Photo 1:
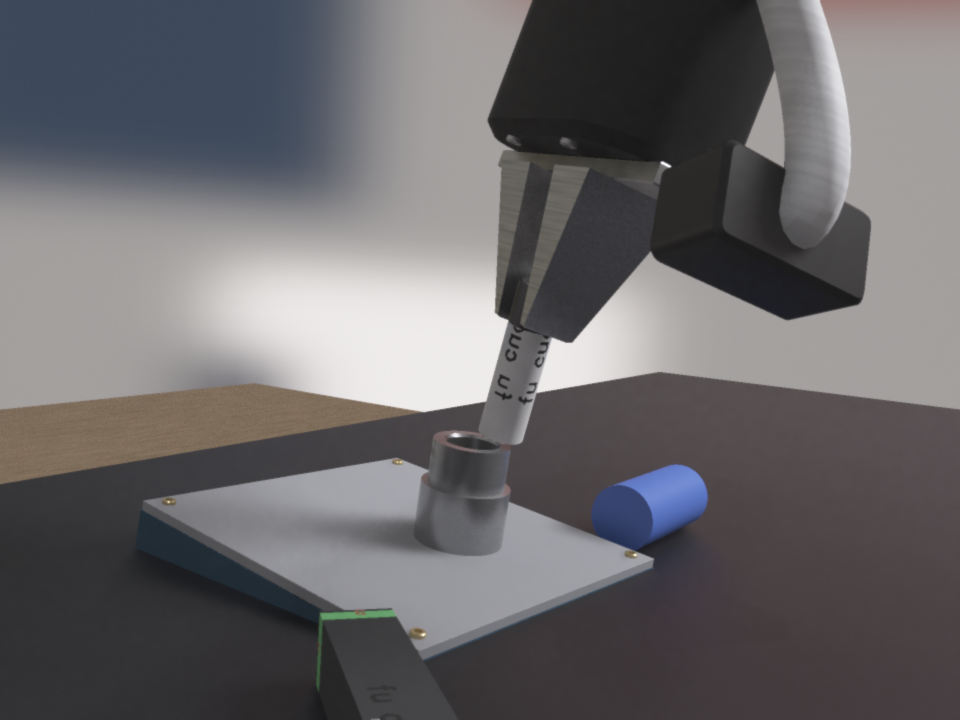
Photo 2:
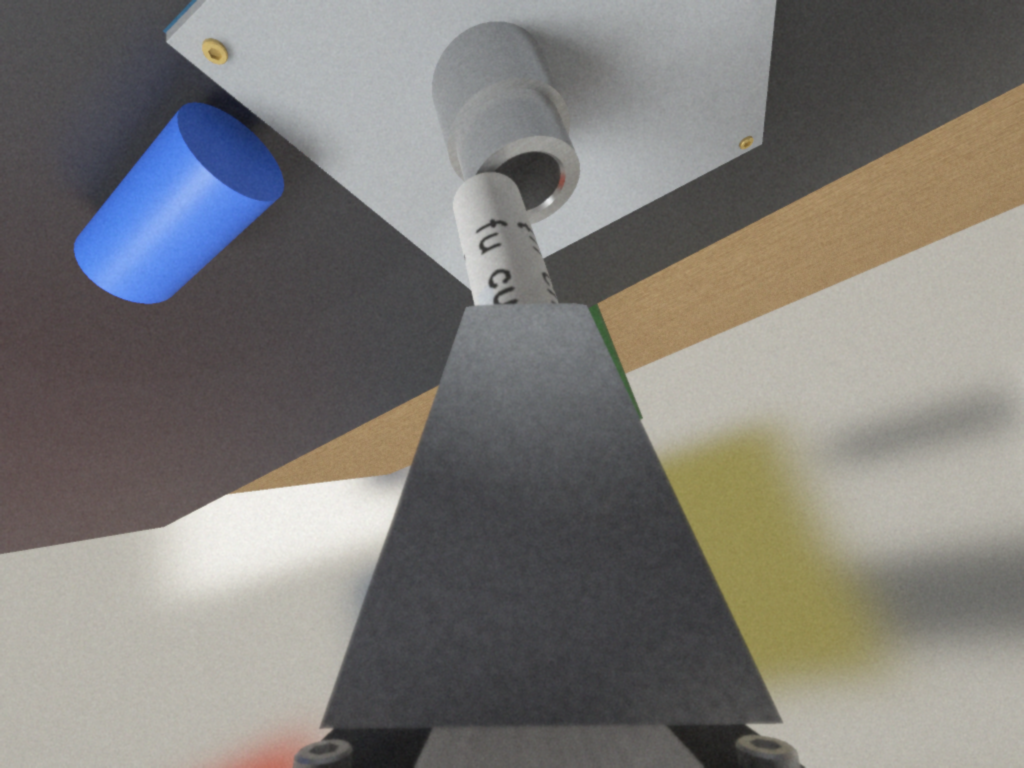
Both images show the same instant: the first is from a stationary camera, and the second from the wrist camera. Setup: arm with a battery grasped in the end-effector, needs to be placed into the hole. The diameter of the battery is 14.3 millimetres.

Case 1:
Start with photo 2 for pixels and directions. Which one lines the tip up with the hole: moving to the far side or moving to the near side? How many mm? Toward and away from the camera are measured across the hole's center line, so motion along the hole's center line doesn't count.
2.4 mm to the far side
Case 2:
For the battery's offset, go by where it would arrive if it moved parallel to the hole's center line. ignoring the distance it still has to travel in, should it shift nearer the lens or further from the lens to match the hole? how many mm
further from the lens, 2.4 mm
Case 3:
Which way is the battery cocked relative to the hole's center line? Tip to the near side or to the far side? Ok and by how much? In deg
10° to the far side
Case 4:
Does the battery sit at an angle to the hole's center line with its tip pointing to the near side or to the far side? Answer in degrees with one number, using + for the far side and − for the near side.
10
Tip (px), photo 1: (500, 435)
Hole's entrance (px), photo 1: (472, 441)
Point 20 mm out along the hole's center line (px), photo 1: (481, 378)
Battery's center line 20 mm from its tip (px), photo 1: (516, 376)
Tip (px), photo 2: (486, 202)
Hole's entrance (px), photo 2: (525, 187)
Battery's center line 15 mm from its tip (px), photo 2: (500, 252)
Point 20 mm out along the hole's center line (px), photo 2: (552, 262)
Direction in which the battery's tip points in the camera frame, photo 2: [-0.21, -0.84, 0.50]
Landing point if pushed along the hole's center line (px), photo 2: (484, 194)
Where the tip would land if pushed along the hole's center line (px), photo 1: (499, 442)
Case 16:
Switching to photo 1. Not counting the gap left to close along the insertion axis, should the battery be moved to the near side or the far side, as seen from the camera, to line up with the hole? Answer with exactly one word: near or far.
near
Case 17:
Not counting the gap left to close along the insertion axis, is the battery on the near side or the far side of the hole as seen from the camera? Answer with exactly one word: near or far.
far
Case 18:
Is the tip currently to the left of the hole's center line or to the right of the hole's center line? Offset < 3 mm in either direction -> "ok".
Right
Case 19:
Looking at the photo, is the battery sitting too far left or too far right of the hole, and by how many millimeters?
Too far right, 8.3 mm
